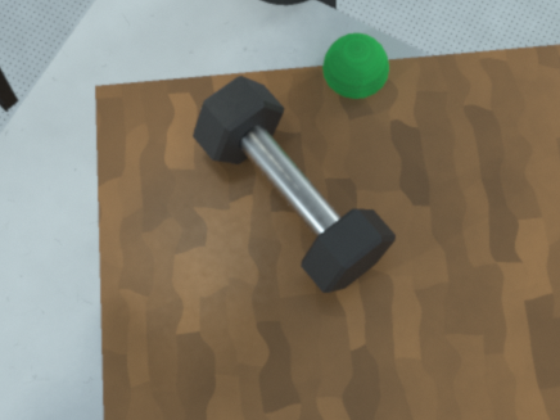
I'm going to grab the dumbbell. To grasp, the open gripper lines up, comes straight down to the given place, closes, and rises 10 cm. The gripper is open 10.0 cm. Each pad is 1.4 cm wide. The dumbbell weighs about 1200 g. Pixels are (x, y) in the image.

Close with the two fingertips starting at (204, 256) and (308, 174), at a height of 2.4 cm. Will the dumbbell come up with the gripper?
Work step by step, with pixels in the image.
Way in: clear.
The fingers overlap it by 1.8 cm from their tips.
Width at the pads: 2.3 cm
Once gripped, the pads press on it head-on.
Weight: about 1200 g
Center of mass: (292, 184), 0.1 cm horizontally from the middle of where it's gripped
The pads can hold that.
Answer: Yes
